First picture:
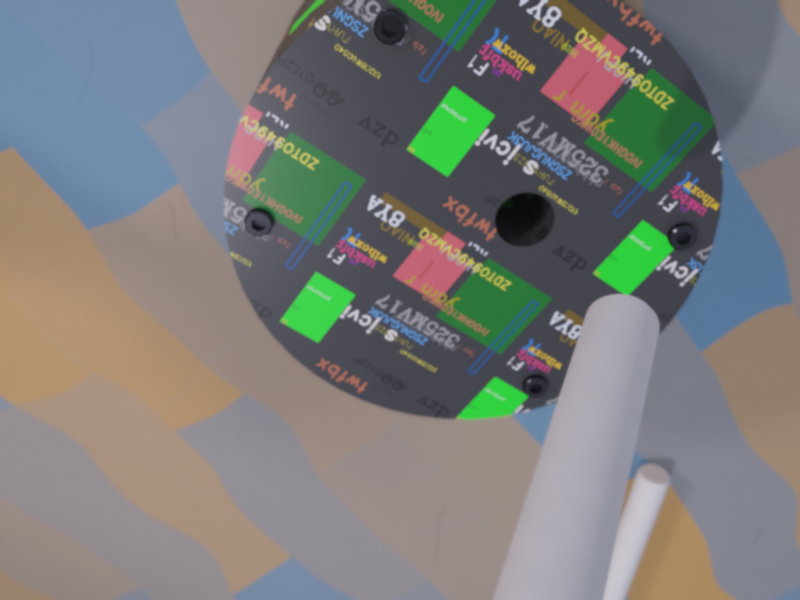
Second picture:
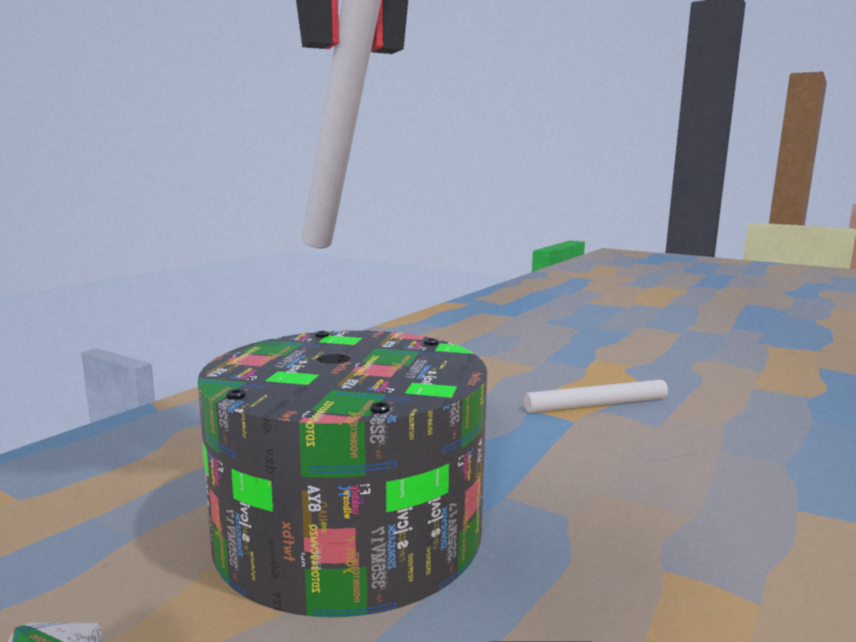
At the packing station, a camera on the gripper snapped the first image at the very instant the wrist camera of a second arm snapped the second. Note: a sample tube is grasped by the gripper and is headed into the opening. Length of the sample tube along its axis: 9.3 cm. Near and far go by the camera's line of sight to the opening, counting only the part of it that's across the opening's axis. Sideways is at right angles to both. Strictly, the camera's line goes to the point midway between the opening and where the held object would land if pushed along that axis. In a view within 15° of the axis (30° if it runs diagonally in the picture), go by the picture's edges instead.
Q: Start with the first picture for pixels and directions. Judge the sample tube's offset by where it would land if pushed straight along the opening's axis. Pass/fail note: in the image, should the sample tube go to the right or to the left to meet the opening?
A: To the left
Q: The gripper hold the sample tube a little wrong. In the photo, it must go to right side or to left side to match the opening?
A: Left side
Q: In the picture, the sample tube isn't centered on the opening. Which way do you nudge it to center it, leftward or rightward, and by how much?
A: Leftward, 10 mm
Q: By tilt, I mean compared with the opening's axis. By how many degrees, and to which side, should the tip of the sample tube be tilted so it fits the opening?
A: 22° to the left
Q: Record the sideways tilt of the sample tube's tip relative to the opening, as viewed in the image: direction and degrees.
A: Right, 22°
